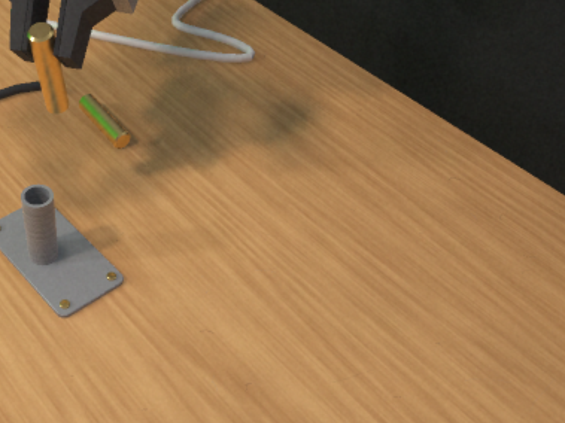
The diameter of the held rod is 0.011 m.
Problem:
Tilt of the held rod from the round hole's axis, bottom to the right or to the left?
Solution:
Right
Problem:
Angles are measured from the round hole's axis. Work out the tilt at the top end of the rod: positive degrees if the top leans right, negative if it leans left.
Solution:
-7°
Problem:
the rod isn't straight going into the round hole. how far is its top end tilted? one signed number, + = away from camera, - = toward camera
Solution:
-10°
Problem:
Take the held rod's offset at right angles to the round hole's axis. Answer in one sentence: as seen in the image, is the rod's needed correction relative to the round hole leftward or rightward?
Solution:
Its needed correction is leftward.
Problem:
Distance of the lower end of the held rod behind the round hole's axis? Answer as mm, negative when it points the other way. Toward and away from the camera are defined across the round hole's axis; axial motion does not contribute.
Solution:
42.8
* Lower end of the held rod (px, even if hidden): (58, 106)
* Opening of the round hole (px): (37, 195)
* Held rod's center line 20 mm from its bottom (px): (50, 73)
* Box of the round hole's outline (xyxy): [24, 186, 50, 205]
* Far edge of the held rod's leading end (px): (57, 99)
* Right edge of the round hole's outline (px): (49, 194)
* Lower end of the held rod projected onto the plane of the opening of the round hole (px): (59, 132)
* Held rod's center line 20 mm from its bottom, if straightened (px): (55, 67)
